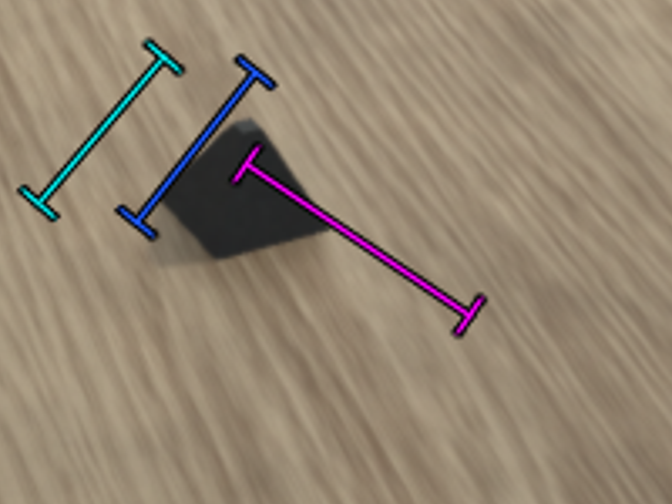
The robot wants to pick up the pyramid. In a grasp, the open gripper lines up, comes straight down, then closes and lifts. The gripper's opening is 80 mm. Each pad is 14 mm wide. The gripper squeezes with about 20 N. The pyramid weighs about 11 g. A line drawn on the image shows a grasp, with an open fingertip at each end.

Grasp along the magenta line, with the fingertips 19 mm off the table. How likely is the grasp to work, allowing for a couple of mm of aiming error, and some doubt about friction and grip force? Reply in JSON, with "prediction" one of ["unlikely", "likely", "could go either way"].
{"prediction": "unlikely"}
